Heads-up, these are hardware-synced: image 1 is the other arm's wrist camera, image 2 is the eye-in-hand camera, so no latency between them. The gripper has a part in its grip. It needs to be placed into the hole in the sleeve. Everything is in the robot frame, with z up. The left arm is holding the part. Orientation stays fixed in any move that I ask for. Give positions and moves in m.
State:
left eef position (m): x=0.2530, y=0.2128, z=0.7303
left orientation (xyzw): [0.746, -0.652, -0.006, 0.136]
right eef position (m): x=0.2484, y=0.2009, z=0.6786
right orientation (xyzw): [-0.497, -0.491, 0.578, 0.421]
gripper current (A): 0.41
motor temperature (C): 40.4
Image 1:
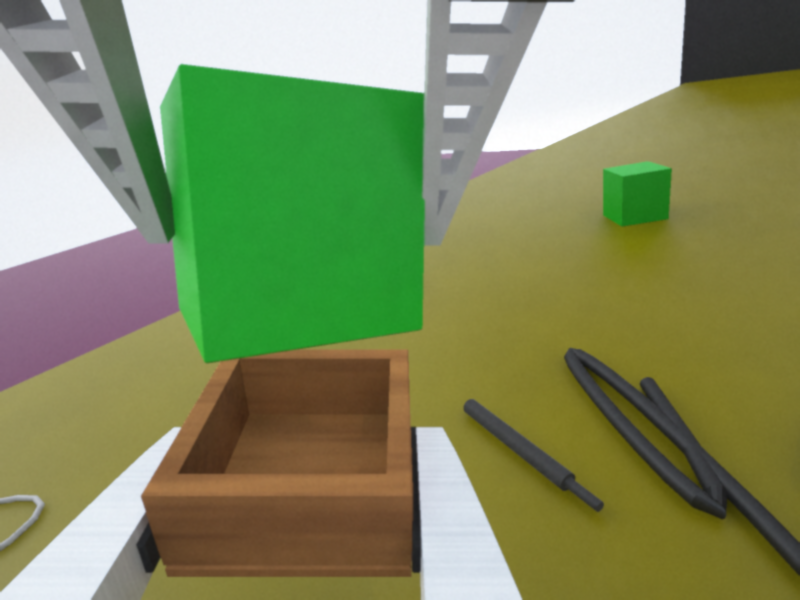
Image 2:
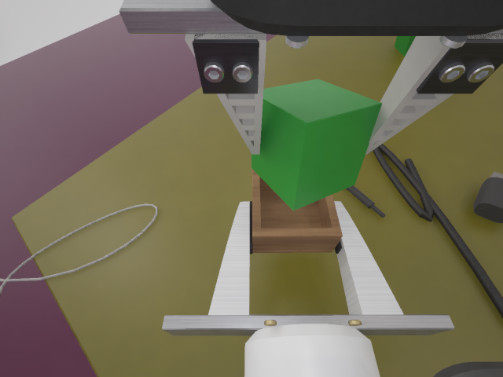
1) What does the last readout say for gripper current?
0.41 A
